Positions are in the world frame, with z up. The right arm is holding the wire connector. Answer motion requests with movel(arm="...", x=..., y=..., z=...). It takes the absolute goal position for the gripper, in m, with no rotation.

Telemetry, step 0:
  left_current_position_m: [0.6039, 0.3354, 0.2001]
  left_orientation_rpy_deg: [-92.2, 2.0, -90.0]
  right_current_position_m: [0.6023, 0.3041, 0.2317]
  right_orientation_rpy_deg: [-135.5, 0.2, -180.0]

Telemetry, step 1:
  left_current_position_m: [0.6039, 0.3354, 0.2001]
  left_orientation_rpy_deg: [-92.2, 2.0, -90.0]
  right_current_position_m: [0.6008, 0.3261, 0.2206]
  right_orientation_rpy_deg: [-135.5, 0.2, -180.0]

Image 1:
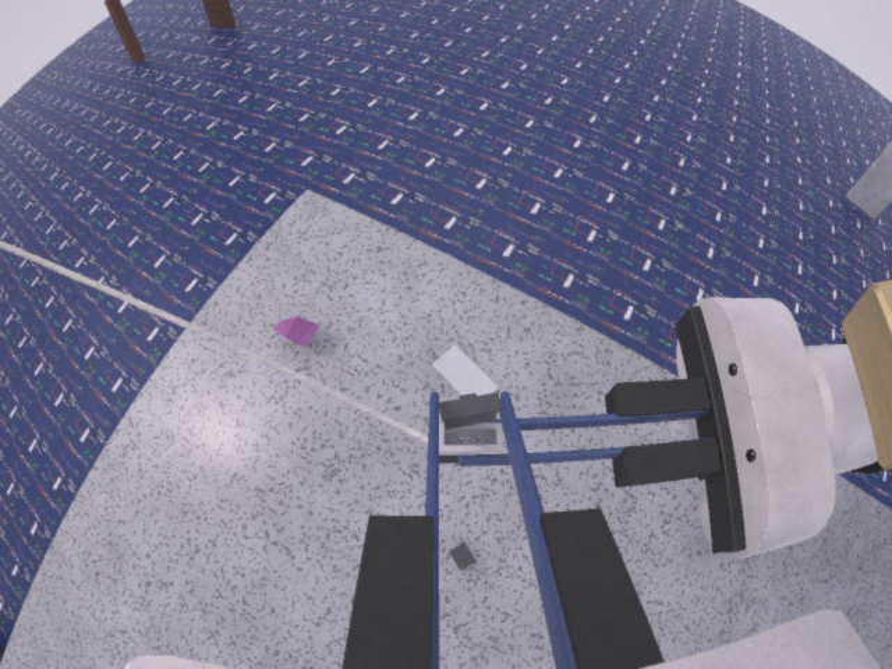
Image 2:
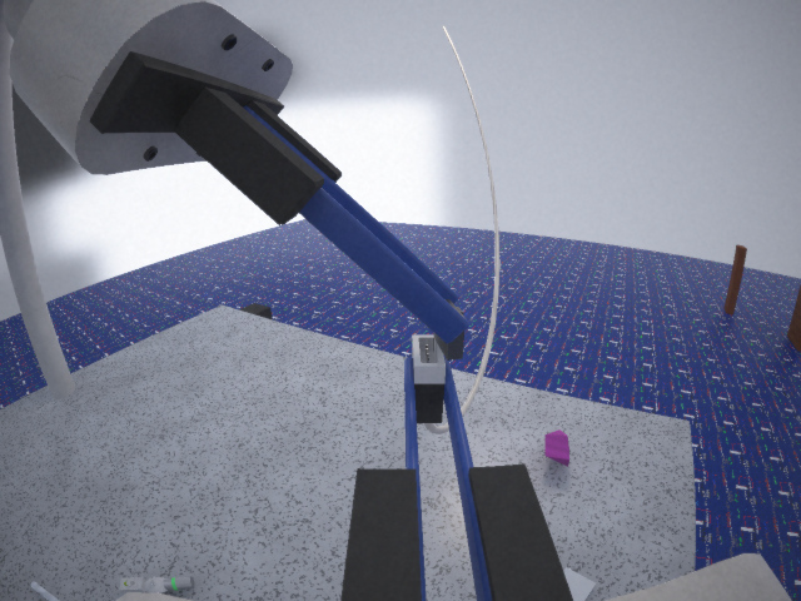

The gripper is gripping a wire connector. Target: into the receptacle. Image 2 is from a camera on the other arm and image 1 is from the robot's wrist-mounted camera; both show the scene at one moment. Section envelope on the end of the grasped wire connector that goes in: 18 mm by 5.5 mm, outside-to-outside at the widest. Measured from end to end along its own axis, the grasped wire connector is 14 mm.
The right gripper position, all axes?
[0.6008, 0.3261, 0.2206]
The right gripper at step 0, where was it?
[0.6023, 0.3041, 0.2317]
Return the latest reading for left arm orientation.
[-92.2, 2.0, -90.0]
